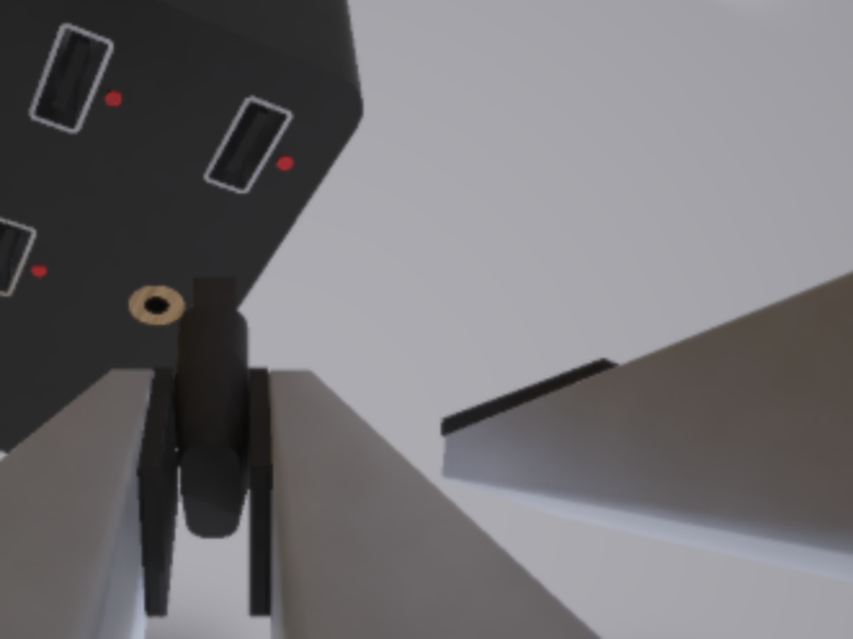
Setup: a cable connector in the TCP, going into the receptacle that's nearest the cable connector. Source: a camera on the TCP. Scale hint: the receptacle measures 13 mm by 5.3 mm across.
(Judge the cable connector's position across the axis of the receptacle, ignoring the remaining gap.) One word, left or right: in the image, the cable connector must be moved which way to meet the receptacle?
right

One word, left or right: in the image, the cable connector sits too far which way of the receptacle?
left

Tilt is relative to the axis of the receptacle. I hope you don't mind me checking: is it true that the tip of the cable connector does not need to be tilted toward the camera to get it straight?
No

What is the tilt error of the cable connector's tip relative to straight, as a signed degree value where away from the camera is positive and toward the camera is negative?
+6°

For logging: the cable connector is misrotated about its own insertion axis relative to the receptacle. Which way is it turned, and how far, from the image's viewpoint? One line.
counterclockwise 25 degrees

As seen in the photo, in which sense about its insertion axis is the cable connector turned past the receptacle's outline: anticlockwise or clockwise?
anticlockwise

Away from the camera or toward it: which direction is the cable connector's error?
Away from the camera.

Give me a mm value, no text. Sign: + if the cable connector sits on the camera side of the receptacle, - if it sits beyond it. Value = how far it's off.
-1.2

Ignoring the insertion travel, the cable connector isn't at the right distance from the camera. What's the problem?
It's too far from the camera.

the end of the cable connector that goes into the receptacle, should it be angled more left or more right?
left
